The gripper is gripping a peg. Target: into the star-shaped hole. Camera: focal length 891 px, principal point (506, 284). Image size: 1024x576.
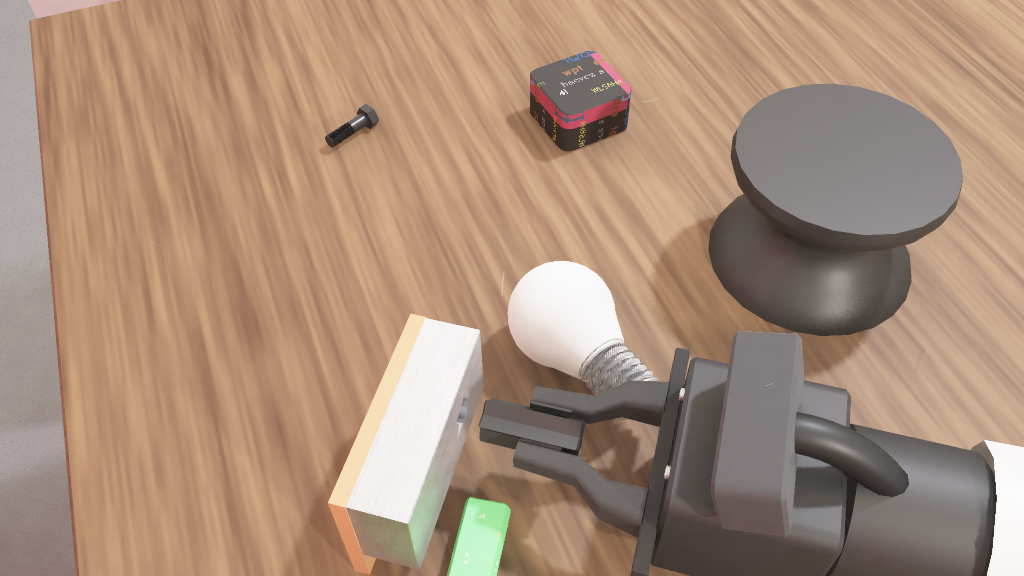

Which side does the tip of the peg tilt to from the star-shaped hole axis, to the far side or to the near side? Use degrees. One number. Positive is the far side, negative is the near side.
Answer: 0

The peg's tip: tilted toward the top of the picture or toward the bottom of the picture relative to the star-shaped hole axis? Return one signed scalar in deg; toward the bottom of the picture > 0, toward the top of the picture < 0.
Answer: 0

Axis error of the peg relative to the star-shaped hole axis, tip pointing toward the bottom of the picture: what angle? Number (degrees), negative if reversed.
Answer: 0

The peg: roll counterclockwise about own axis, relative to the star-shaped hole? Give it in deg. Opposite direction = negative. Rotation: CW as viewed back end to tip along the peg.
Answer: 0

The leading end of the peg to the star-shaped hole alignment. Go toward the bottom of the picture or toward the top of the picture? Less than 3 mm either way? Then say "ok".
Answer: ok

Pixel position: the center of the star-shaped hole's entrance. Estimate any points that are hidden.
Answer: (463, 412)

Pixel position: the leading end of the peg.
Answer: (483, 417)

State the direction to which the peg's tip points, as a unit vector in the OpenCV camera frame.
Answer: [-0.96, -0.20, 0.18]

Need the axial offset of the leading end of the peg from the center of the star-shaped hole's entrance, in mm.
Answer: 9 mm

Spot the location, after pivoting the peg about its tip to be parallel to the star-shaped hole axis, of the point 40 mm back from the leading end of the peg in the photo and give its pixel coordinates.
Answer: (580, 440)

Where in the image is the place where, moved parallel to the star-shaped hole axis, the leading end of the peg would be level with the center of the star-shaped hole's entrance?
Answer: (463, 412)
